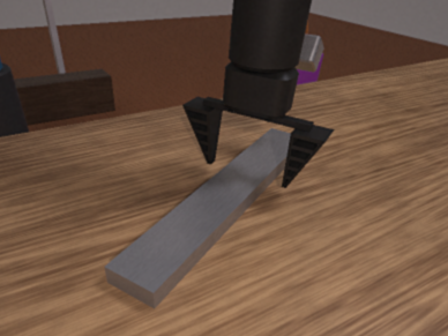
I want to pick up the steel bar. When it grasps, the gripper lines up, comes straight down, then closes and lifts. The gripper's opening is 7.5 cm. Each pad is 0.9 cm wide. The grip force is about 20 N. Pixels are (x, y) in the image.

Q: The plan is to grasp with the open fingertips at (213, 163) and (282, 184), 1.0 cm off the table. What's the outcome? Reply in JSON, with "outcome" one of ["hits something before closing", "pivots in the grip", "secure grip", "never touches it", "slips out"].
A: {"outcome": "pivots in the grip"}
